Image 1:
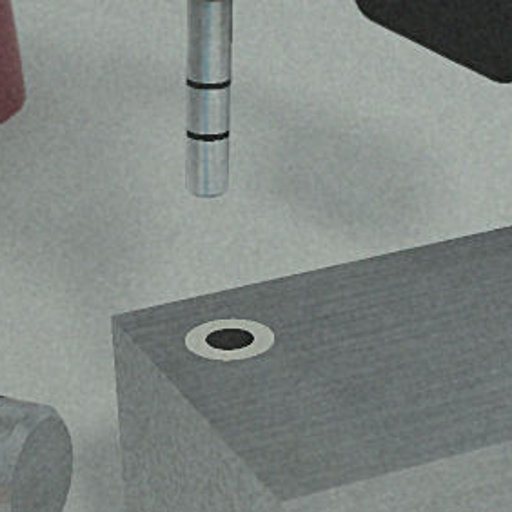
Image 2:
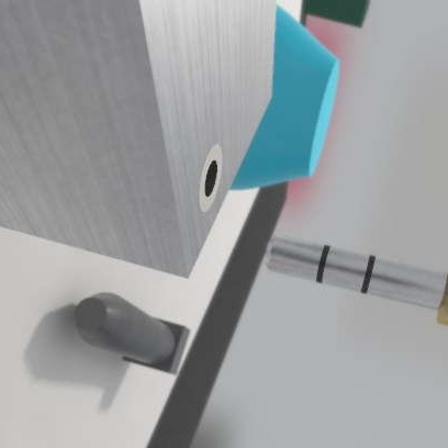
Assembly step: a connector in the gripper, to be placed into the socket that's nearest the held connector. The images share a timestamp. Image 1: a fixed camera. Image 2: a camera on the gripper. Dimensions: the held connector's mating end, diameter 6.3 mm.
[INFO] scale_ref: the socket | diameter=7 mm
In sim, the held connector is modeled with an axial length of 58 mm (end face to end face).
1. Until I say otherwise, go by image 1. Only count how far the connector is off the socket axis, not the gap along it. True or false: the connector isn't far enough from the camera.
False
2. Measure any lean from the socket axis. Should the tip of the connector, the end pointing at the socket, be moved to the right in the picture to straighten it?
Yes
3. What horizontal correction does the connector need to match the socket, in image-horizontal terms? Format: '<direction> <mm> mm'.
right 2.5 mm
